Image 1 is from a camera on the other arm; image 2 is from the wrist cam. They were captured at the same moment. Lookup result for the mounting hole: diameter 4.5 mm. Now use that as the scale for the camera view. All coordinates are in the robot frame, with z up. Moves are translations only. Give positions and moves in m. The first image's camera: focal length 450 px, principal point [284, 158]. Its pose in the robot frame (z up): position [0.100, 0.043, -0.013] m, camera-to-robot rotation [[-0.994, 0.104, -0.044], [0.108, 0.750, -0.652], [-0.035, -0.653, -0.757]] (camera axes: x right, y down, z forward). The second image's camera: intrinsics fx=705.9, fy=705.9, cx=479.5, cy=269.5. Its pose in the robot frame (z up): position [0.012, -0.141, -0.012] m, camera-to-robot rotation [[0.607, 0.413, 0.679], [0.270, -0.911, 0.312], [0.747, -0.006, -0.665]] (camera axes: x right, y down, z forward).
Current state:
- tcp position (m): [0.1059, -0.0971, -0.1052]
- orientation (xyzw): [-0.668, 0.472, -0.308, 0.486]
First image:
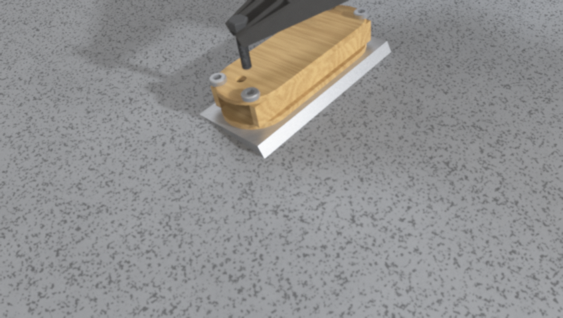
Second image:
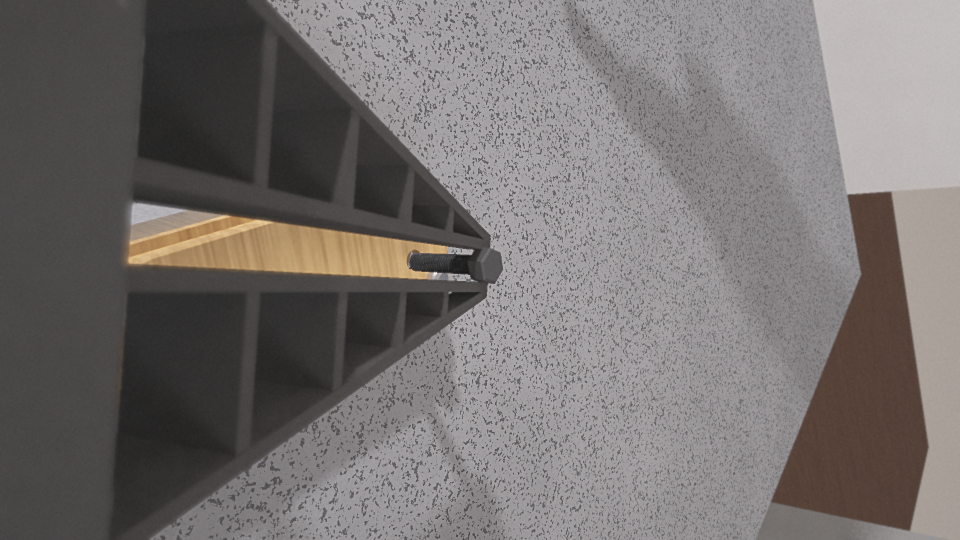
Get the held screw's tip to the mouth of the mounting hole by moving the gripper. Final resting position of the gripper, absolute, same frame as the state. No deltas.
[0.1088, -0.0952, -0.1092]
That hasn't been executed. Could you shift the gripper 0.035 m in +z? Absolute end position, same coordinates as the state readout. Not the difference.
[0.1059, -0.0971, -0.0702]
